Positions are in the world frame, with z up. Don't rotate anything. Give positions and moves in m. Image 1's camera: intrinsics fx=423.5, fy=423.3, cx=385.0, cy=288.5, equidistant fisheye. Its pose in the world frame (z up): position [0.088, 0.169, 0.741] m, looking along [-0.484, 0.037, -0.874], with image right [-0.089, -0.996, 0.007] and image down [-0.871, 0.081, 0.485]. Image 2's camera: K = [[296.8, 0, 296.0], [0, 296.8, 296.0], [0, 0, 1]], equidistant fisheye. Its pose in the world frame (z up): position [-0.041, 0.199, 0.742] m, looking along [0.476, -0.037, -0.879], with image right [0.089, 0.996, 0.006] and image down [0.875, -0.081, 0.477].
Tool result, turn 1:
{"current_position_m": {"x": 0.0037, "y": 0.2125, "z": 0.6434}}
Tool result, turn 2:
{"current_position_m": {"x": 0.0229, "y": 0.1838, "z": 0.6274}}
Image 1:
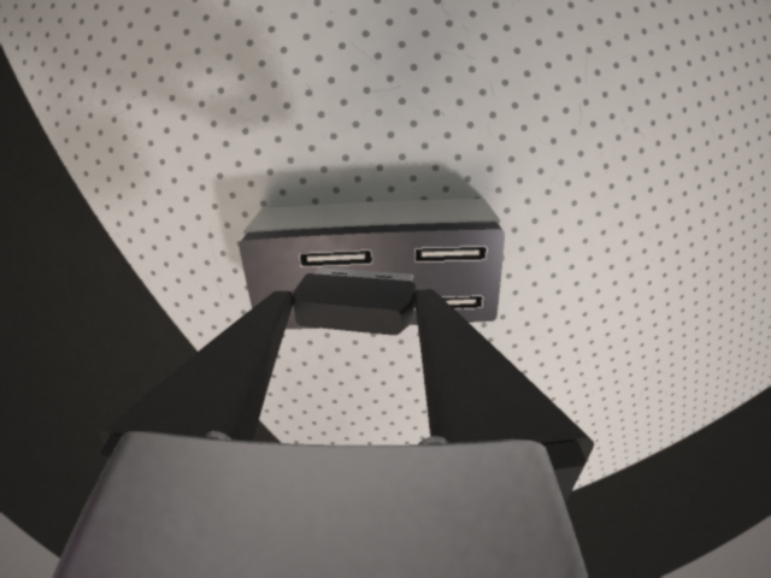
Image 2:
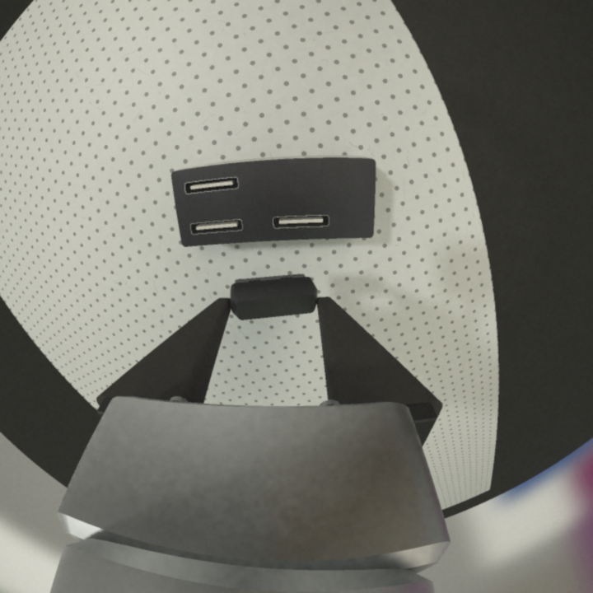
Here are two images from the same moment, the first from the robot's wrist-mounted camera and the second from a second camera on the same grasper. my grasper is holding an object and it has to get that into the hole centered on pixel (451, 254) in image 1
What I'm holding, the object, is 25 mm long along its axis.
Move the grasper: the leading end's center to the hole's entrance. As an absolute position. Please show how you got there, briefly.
Now at {"x": 0.0229, "y": 0.1838, "z": 0.6274}
Move by {"x": -0.0182, "y": -0.0378, "z": -0.0539}
x: 0.0229 - 0.0182 = 0.0047
y: 0.1838 - 0.0378 = 0.1460
z: 0.6274 - 0.0539 = 0.5735
So: {"x": 0.0047, "y": 0.1460, "z": 0.5735}
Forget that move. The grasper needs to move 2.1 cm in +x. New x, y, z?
{"x": 0.0439, "y": 0.1838, "z": 0.6274}
